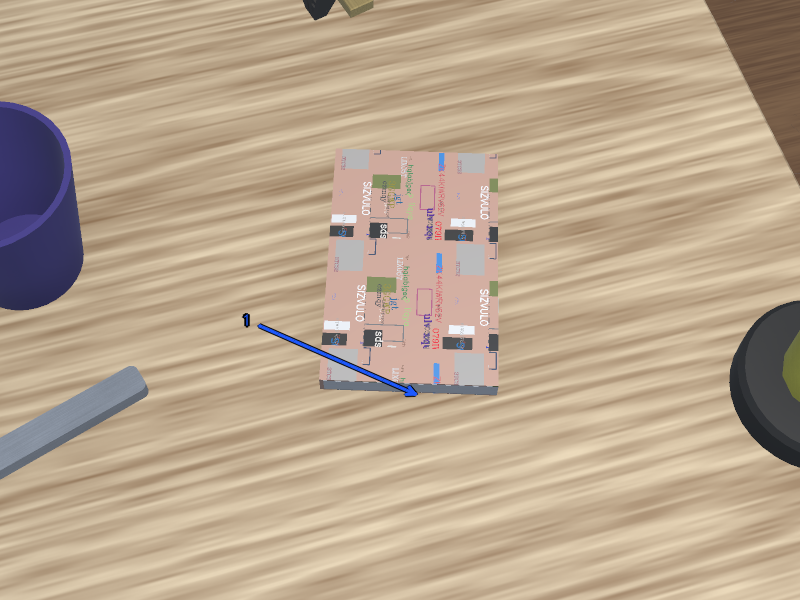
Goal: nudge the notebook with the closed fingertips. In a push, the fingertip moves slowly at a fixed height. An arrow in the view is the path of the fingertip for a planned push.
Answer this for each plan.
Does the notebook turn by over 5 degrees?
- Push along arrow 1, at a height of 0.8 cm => Yes
